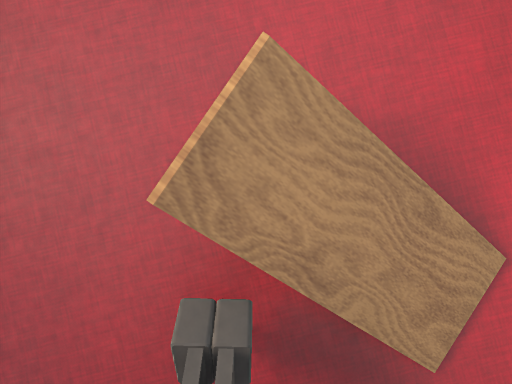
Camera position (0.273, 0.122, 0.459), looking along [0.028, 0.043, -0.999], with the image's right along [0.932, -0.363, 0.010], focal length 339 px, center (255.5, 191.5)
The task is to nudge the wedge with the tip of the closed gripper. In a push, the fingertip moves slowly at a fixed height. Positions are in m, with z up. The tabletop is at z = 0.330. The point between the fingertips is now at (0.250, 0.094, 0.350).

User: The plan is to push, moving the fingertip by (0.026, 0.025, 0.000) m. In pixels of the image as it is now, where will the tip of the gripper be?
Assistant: (265, 214)

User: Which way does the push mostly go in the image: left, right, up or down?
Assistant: up

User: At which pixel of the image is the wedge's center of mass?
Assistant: (315, 206)

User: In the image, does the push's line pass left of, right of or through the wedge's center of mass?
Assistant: Left of it

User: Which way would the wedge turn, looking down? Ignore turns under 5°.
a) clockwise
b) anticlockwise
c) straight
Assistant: a

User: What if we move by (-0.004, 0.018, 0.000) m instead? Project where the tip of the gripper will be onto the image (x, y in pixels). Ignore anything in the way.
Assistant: (186, 269)

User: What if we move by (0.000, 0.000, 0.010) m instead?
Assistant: (214, 331)

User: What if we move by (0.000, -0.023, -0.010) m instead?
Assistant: (244, 373)
